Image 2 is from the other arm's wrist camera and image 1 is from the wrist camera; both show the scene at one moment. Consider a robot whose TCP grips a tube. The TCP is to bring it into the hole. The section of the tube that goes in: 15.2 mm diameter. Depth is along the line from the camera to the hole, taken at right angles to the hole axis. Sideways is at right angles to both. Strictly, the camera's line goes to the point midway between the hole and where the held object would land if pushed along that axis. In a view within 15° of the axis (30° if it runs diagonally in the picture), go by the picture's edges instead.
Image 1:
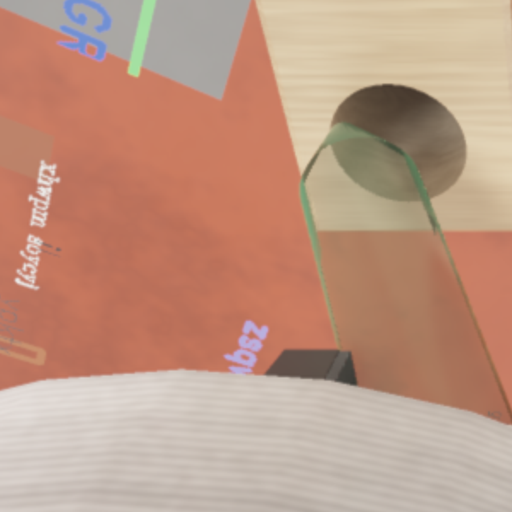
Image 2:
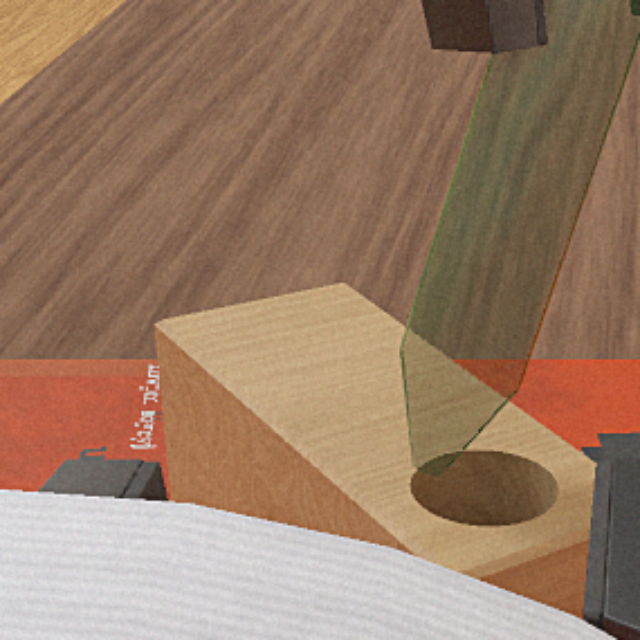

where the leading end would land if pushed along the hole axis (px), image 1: (347, 123)
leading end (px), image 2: (427, 469)
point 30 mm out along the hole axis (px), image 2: (494, 264)
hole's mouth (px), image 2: (485, 486)
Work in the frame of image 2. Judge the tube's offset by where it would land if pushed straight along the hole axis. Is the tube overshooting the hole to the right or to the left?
left
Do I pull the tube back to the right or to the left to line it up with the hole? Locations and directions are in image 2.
right
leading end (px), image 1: (343, 134)
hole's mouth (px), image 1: (399, 145)
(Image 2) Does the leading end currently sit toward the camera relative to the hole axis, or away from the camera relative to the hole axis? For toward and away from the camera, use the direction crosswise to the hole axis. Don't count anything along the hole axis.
toward
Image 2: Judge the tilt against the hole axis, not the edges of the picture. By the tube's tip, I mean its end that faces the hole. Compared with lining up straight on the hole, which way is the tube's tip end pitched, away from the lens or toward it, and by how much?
Toward the lens, 11°
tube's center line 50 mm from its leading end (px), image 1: (422, 379)
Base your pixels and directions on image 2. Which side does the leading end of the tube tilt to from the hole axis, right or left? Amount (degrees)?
left, 16°
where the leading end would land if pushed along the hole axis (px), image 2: (426, 488)
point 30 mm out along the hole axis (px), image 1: (364, 281)
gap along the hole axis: 2.8 mm
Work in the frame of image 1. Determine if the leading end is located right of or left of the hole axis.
left
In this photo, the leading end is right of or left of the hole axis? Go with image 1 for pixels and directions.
left
